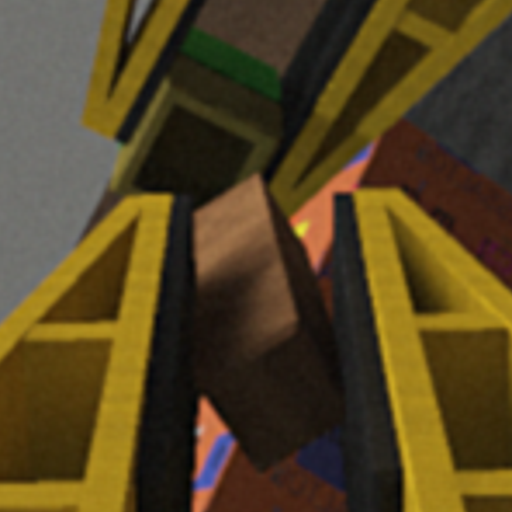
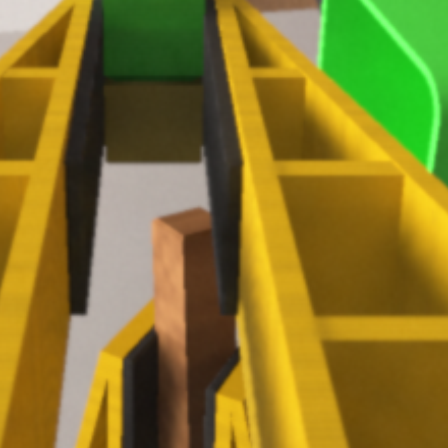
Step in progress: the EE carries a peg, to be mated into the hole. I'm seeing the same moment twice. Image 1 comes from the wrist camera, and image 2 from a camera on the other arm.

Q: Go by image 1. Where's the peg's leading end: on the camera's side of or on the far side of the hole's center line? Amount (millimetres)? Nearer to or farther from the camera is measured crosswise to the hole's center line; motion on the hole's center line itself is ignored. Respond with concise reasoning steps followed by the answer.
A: Image 1: tip at (243, 232), hole at (195, 165)
Image 2: tip at (192, 220), hole at (153, 145)
Let g be the gap along the axis, d the offset away from image 1's camera, and s the offset to the right in image 1
s ≈ 4.6 mm
In image 1 it looks 5.3 mm out along the axis: 0.34 g + 0.94 d - 0.05 s = 5.3
In image 2 it looks 9.6 mm out along the axis: 0.92 g - 0.36 d + 0.16 s = 9.6
Solving: g = 10.5 mm, d = 2.1 mm
=> Far side, 2.1 mm

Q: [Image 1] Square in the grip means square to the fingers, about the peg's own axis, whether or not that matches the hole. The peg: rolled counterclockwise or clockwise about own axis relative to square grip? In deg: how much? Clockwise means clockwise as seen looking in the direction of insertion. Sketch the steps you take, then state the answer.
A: Across its tip, its midline runs from (210, 253) to (277, 211)
Square in the fingers, that would run from (204, 234) to (283, 230)
So it's rolled about 31° counterclockwise
=> Counterclockwise, 31 degrees

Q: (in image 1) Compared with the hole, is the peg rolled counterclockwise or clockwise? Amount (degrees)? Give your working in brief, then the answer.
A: Across its tip, its midline runs from (210, 253) to (277, 211)
Matched to the hole, that would run from (225, 266) to (262, 198)
So it's rolled about 30° clockwise
=> Clockwise, 30 degrees

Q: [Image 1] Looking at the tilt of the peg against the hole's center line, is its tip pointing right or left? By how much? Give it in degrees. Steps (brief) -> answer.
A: Tip at (243, 232)
30 mm back along its center line: (273, 379)
If it were straight, that would be at (242, 406)
The difference has a component of 30.1 px right
At about 15.09 px/mm, that's 30.1 / 15.09 = 2.0 mm
Its rear end leans asin(2.0 / 30) = 4° that way, so its tip points left
=> Left, 4 degrees

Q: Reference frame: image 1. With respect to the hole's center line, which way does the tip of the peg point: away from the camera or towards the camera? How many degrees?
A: Away, 4 degrees
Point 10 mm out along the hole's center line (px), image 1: (191, 205)
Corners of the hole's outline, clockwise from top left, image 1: (174, 102), (261, 145), (216, 226), (130, 184)
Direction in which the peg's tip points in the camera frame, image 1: [-0.09, -0.25, 0.96]
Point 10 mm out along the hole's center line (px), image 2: (153, 217)
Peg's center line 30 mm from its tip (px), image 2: (198, 436)
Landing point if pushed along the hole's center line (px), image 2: (192, 145)
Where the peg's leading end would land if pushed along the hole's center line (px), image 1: (244, 189)

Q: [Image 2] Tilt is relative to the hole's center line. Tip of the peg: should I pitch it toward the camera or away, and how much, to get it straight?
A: Toward, 5°

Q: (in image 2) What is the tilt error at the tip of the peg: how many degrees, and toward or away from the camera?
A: 5° away from the camera
